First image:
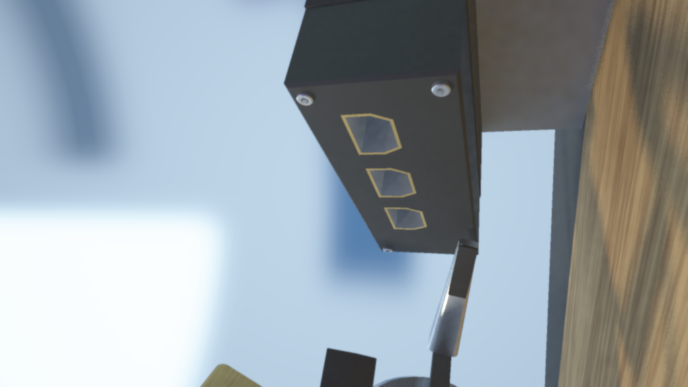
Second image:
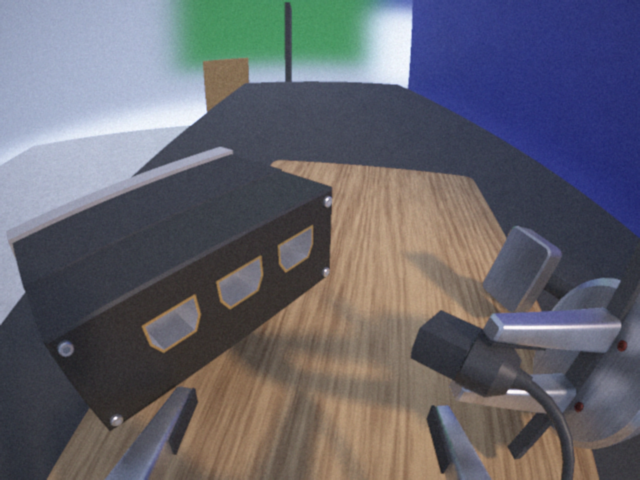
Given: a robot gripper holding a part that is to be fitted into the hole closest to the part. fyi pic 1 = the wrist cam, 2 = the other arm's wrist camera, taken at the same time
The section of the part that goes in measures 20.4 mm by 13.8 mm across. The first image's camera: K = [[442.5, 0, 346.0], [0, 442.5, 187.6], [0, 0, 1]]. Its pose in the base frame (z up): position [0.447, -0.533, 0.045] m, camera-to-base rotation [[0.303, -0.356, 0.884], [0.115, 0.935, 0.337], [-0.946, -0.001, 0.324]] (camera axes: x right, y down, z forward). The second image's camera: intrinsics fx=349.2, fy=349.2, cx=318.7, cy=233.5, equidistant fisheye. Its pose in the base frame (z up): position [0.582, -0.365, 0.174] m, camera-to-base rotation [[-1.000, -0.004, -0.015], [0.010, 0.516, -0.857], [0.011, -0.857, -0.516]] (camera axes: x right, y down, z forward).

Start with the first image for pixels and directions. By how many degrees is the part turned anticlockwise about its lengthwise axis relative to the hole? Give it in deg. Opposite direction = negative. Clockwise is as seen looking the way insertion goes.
-18
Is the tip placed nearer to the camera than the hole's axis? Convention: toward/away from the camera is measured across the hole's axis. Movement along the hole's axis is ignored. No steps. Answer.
No
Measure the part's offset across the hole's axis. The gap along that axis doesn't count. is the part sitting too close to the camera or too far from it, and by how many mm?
too far from the camera, 10 mm
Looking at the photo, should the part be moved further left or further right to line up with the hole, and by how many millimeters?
Further left, 4 mm
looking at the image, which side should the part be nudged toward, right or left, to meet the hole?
left
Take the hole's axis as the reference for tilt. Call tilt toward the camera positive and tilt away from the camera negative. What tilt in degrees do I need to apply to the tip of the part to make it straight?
-2°
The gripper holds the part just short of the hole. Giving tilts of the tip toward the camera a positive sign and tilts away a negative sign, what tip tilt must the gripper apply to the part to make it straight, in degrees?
-2°
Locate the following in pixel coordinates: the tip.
[351, 355]
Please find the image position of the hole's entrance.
[373, 135]
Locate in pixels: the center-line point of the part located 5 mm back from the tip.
[348, 374]
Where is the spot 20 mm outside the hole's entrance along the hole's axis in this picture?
[365, 186]
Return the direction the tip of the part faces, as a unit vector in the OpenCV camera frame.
[0.17, -0.89, 0.43]
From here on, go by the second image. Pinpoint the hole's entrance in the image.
[296, 250]
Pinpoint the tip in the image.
[424, 334]
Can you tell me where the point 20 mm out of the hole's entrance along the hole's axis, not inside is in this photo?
[331, 266]
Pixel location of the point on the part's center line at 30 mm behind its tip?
[500, 371]
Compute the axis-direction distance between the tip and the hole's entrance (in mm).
70 mm
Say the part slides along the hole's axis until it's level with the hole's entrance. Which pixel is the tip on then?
[279, 260]
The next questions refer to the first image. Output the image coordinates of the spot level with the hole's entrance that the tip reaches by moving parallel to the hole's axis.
[381, 153]
